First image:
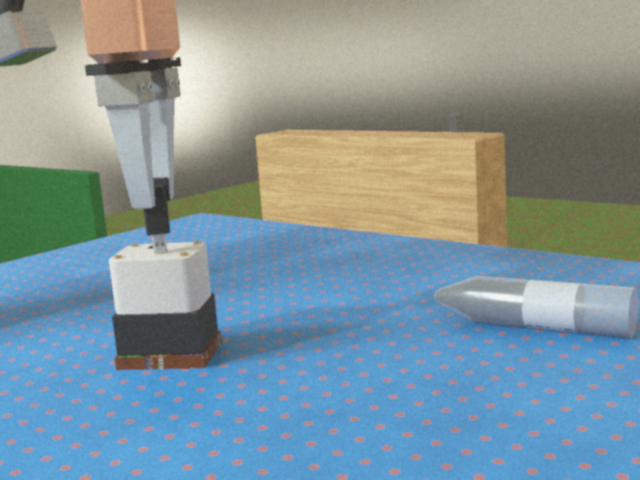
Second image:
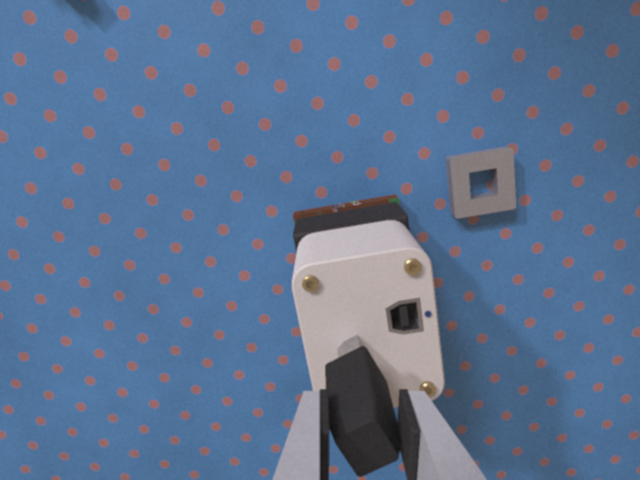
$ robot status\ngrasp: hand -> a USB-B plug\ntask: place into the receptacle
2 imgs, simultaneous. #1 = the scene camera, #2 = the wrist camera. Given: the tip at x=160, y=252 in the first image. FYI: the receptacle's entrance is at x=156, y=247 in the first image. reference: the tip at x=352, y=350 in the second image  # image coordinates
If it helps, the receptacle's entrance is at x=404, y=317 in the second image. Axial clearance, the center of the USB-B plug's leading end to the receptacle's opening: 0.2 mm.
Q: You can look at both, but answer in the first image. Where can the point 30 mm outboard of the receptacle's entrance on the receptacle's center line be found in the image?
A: x=150, y=198
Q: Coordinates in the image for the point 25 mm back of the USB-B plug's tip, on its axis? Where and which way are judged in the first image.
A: x=155, y=210
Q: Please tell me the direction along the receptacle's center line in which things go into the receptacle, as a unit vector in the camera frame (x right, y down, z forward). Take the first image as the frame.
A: [0.07, 0.97, 0.22]
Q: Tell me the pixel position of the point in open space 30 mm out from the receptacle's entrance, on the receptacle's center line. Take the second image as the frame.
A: x=430, y=378
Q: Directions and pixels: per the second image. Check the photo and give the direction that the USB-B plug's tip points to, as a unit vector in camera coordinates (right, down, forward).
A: [0.00, -0.27, 0.96]
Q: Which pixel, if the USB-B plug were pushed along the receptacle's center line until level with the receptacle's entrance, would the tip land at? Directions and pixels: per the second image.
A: x=352, y=350
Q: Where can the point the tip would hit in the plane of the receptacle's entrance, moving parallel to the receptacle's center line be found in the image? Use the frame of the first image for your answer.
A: x=160, y=253
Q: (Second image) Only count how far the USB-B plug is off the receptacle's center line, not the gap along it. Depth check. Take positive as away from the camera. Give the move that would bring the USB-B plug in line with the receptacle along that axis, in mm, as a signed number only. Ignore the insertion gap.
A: -6
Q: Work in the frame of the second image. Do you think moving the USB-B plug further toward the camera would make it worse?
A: No
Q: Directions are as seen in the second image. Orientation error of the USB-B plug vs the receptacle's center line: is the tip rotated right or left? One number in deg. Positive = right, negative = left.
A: 0
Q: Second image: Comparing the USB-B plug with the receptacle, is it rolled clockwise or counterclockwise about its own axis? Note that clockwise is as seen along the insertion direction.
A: counterclockwise
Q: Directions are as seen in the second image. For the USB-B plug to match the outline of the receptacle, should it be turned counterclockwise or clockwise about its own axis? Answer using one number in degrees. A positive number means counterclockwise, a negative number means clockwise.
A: -20
